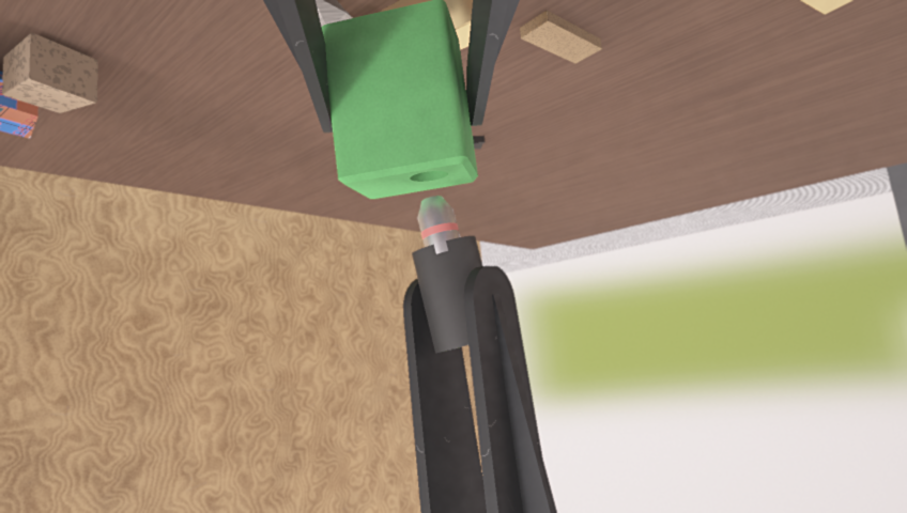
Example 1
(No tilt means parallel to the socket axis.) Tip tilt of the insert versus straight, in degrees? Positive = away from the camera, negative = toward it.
+5°
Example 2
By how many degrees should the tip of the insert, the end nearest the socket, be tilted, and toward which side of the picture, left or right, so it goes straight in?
6° to the right
